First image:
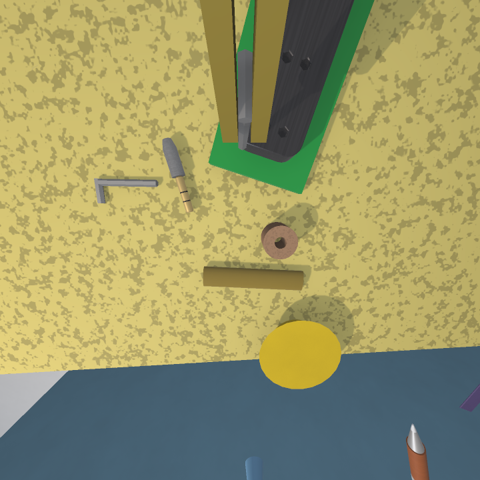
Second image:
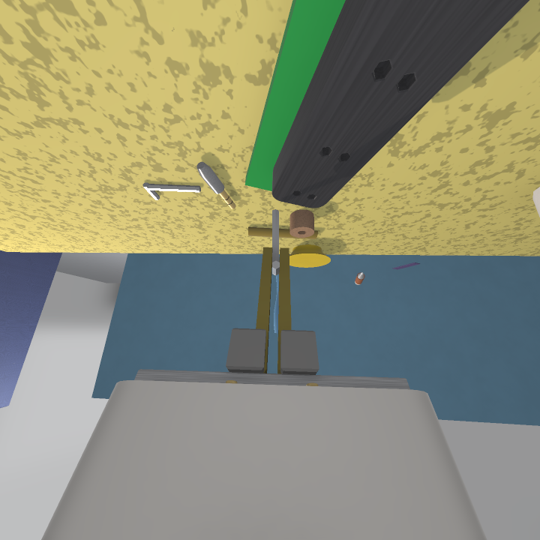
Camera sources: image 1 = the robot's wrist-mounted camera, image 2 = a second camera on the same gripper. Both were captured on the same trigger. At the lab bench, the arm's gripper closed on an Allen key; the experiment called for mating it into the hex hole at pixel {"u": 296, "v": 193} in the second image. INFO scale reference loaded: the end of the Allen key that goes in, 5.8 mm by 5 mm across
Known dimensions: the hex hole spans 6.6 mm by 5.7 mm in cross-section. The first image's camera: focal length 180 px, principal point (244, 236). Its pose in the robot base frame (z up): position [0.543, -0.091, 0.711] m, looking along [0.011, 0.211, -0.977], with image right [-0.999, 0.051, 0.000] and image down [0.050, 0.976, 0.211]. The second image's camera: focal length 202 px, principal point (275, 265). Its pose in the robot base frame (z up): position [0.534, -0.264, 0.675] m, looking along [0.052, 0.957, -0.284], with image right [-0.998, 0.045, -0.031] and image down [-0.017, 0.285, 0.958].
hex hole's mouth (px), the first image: (265, 125)
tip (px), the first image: (242, 145)
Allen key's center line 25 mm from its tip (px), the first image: (243, 132)
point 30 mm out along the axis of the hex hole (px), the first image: (273, 102)
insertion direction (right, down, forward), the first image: [0.00, -0.21, 0.98]
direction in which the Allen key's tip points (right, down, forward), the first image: [-0.03, -0.24, 0.97]
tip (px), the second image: (275, 210)
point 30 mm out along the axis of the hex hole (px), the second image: (296, 230)
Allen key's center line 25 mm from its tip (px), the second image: (275, 240)
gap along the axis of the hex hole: 6.6 mm
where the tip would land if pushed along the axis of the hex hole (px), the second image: (275, 203)
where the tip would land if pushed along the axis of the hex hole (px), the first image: (242, 148)

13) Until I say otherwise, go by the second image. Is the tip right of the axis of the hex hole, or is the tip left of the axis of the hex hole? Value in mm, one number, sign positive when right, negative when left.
-16.0

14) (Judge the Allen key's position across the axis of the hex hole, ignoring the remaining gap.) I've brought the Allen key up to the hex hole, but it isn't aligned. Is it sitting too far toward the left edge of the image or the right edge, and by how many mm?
The left edge, 16.0 mm

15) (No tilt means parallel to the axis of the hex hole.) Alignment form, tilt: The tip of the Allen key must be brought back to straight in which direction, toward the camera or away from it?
The tip must be brought back 2° away from the camera.

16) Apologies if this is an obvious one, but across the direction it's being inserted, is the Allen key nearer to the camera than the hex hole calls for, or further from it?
further
